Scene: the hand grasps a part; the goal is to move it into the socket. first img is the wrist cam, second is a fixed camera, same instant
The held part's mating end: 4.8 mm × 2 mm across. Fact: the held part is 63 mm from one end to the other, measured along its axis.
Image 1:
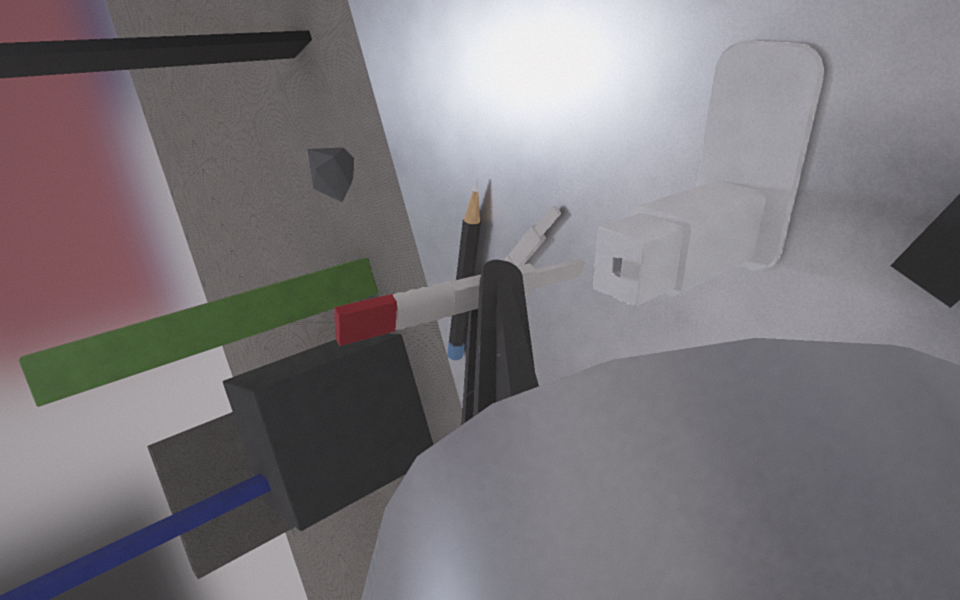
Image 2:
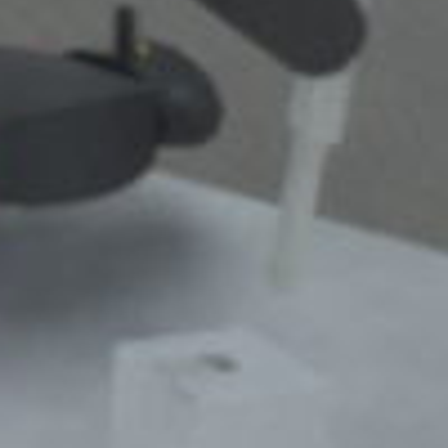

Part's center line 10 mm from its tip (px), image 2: (302, 187)
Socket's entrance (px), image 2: (221, 361)
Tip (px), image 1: (580, 266)
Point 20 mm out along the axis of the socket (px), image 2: (228, 157)
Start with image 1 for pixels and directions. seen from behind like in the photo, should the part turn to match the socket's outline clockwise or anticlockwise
anticlockwise
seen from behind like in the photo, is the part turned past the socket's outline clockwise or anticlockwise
clockwise
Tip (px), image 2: (281, 288)
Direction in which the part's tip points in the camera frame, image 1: [0.87, -0.22, 0.45]
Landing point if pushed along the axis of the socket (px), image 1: (597, 260)
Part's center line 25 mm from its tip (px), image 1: (496, 287)
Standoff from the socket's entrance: 6.4 mm
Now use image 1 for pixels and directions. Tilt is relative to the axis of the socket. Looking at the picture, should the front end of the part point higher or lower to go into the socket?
higher
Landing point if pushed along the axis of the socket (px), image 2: (279, 353)
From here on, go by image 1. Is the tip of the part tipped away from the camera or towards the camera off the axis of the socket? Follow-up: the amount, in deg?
7.9° towards
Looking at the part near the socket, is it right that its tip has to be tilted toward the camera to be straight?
No
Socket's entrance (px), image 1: (616, 267)
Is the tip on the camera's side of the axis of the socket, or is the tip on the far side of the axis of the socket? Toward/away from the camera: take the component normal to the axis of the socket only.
Far side
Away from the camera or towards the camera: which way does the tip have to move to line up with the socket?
Towards
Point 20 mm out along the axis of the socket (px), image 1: (561, 289)
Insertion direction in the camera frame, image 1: [0.77, -0.29, 0.57]
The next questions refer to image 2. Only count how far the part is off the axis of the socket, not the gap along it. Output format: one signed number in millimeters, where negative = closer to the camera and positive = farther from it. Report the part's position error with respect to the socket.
3.0
